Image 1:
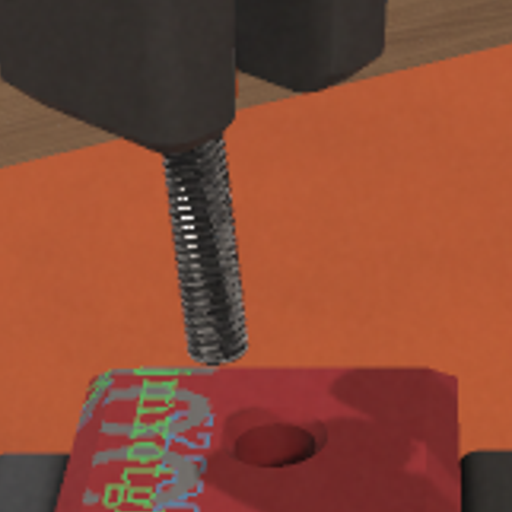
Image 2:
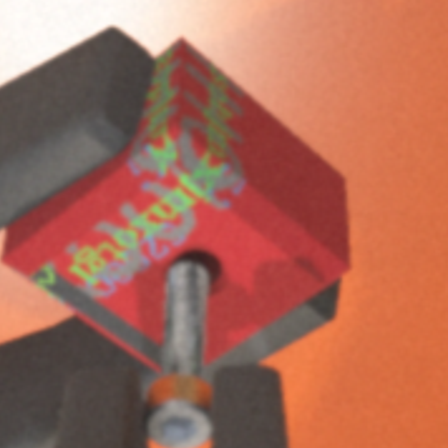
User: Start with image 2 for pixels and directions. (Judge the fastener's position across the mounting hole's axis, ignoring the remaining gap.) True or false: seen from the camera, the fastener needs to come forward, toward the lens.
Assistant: False
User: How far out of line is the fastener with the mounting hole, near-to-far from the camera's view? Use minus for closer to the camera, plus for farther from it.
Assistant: -4.2 mm
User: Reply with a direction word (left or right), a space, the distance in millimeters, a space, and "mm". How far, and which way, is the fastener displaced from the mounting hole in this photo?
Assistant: left 0.9 mm
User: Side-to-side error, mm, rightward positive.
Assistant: -0.9 mm
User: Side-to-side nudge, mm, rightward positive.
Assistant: 0.9 mm
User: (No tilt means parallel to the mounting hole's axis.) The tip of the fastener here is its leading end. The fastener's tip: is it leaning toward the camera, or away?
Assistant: away
